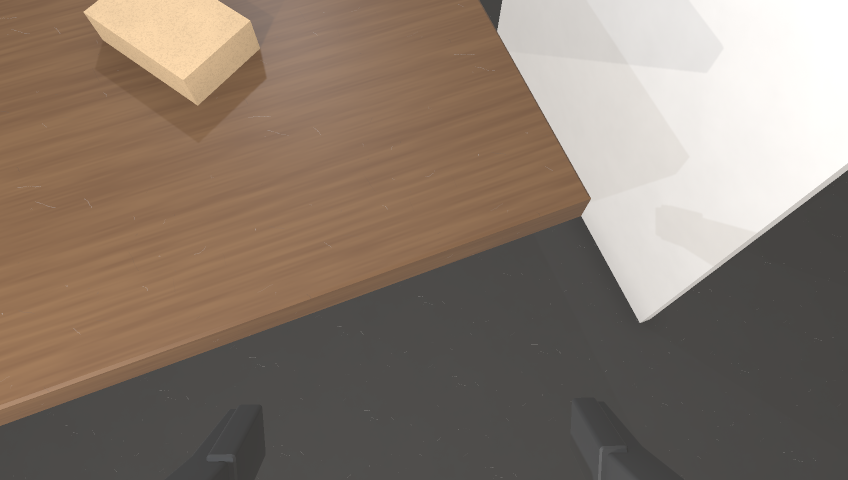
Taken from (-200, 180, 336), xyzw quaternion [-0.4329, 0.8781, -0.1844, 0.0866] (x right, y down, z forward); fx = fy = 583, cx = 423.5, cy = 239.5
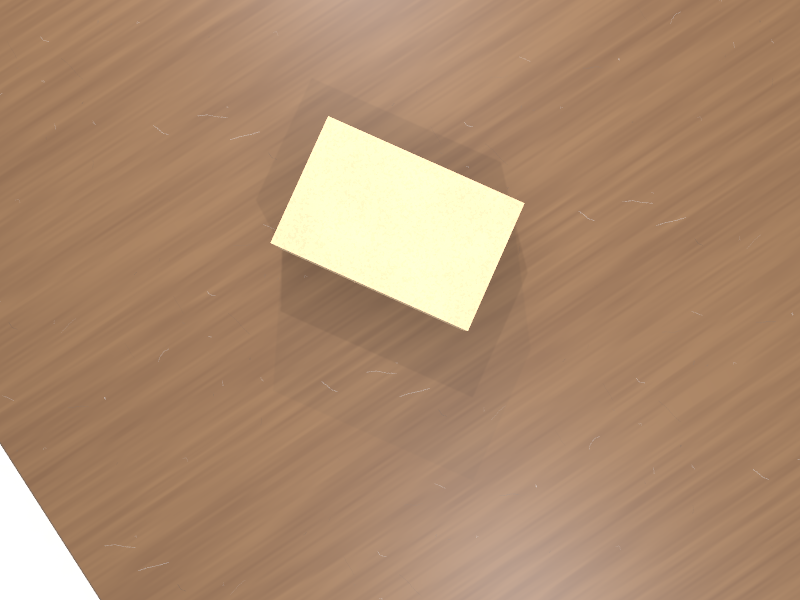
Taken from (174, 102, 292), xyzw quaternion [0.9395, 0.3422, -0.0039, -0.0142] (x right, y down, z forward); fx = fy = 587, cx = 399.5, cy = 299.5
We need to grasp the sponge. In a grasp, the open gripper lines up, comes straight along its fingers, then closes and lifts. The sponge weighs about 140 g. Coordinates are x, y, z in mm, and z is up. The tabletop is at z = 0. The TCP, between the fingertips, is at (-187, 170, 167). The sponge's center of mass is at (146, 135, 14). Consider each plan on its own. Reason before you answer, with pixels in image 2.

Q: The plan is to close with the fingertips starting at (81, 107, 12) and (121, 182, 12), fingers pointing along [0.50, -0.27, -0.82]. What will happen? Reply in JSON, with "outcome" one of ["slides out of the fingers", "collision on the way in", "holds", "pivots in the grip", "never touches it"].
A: Open fingertips: (255, 184) and (420, 120)
Their height above the table: 12 mm
Way in: clear.
The fingers overlap it by 20 mm from their tips.
They meet a corner or a slope.
That's too steep for friction to hold.
Answer: {"outcome": "slides out of the fingers"}

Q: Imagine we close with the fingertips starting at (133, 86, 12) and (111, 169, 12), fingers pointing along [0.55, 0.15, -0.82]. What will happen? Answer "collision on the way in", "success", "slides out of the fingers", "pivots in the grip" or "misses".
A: Open fingertips: (312, 287) and (387, 128)
Their height above the table: 12 mm
Way in: clear.
The fingers overlap it by 24 mm from their tips.
Width at the pads: 63 mm
Once gripped, the pads press on it head-on.
Weight: about 140 g
Center of mass: (397, 227)
The pads can hold that.
Answer: success

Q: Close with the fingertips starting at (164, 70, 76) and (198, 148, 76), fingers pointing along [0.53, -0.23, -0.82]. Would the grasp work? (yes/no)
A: Open fingertips: (321, 367) and (527, 264)
Their height above the table: 76 mm
Way in: clear.
Between the pads: nothing. They close 78 mm to the side of it.
Answer: no

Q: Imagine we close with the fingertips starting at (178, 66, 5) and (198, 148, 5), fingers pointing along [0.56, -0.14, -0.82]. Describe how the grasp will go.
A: Open fingertips: (357, 380) and (497, 277)
Their height above the table: 5 mm
Way in: a finger hits the sponge at (483, 222).
Answer: A finger hits the sponge on the way in.

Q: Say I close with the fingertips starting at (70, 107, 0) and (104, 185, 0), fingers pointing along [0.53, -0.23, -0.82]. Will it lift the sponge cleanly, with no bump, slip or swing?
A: Open fingertips: (244, 176) and (396, 101)
Their height above the table: 0 mm
Way in: a finger hits the table at (227, 166).
Answer: No.
